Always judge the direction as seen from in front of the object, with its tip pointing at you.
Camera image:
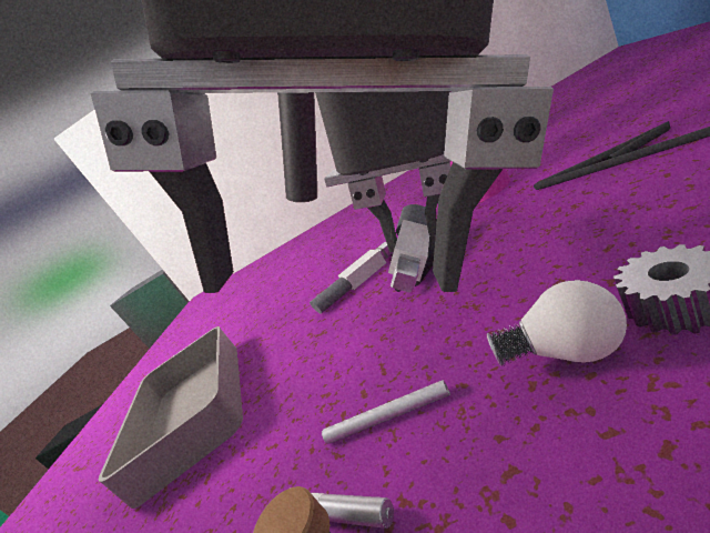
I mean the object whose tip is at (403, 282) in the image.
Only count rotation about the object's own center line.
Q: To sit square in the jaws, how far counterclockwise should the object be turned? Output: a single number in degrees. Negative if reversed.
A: 25
